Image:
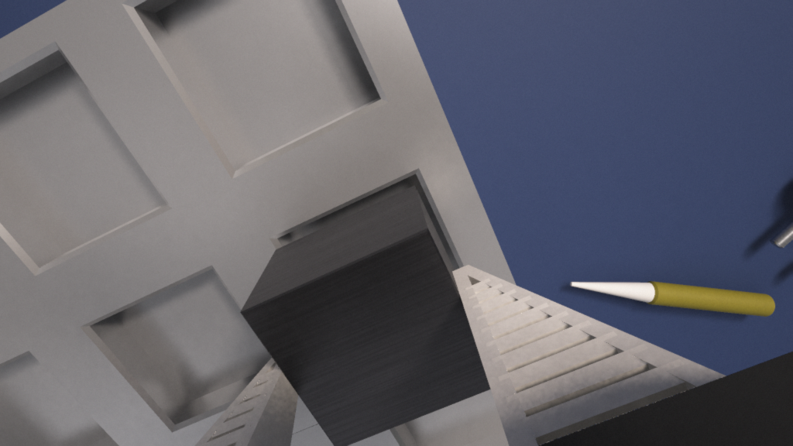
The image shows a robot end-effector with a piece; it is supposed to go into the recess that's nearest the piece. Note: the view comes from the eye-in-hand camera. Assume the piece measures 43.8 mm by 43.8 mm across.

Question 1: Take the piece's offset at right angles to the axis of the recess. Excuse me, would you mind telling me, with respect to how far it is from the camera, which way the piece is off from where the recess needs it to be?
Too near the camera
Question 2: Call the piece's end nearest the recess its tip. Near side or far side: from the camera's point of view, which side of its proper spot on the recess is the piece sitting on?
Near side
